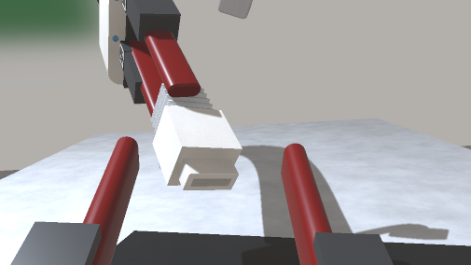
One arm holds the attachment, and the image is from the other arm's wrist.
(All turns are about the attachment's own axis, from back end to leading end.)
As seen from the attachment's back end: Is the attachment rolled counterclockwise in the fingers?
Yes

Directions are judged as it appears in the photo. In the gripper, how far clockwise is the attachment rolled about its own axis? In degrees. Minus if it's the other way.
10

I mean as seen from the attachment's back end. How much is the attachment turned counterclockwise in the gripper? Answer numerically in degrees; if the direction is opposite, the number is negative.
10
